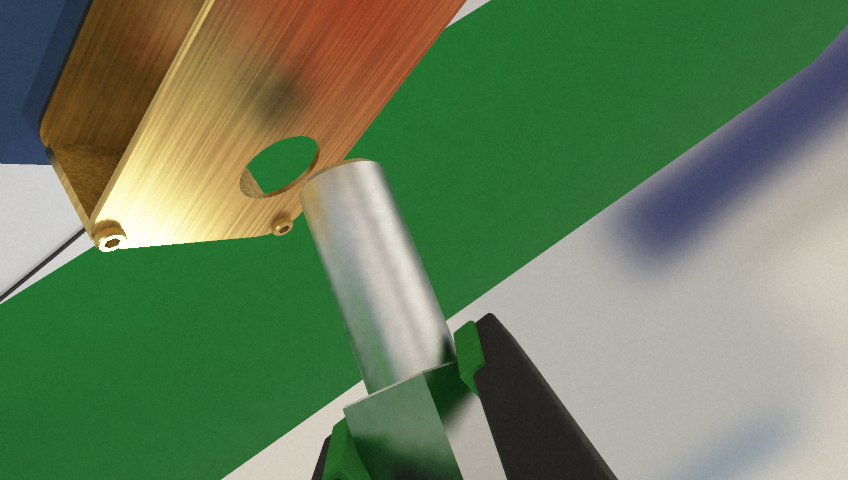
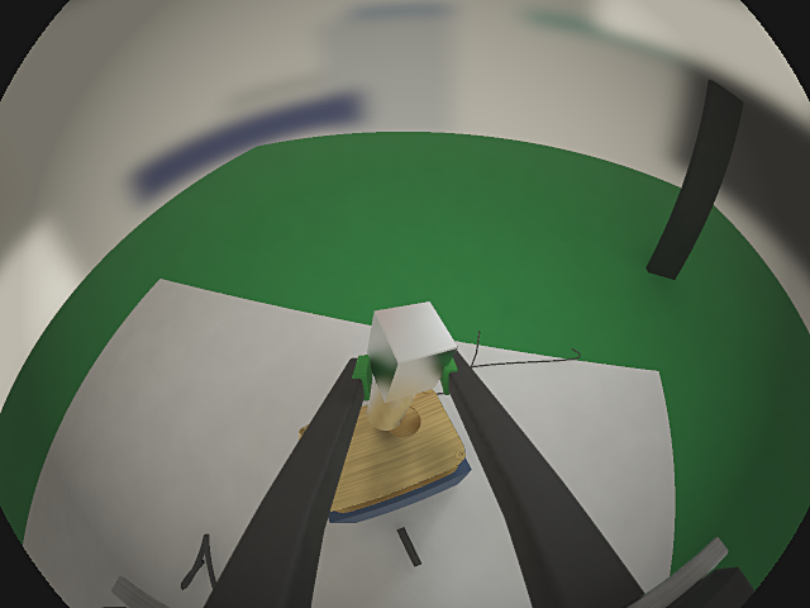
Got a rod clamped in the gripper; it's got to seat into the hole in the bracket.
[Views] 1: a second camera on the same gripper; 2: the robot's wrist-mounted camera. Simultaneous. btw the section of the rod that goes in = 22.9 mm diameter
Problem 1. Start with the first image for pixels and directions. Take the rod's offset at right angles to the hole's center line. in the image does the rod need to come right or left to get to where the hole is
left

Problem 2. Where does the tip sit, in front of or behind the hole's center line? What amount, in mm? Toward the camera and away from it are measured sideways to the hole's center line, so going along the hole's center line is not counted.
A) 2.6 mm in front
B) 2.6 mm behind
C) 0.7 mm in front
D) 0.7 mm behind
A

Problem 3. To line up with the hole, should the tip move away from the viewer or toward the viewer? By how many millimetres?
2.6 mm away

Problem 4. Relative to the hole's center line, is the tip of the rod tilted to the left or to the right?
Right

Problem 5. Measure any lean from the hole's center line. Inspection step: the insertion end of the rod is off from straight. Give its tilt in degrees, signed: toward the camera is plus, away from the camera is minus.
4°

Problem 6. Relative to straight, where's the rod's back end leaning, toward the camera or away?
It's leaning away from the camera.

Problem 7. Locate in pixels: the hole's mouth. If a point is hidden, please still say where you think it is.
(280, 168)

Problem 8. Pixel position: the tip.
(339, 177)

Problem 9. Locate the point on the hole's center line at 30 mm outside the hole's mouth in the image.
(341, 256)

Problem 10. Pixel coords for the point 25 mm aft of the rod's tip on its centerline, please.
(373, 267)

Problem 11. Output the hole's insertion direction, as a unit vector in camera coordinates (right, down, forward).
[-0.57, -0.76, 0.31]

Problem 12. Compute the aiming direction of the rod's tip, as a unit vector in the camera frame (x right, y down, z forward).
[-0.36, -0.90, 0.25]

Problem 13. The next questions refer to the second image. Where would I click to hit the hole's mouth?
(403, 421)

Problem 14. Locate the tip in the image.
(384, 414)

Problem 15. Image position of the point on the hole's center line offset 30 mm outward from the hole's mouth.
(400, 403)

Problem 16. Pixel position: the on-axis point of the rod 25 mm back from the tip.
(390, 398)

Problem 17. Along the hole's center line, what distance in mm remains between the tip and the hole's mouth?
13.2 mm

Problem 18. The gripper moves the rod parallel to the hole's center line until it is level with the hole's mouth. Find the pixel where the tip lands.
(386, 421)

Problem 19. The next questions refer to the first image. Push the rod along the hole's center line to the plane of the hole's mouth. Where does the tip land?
(312, 140)

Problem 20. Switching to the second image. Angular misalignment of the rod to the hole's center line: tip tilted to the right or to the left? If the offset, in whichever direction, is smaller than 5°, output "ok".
Left

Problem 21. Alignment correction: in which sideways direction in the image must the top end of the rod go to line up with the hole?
Left
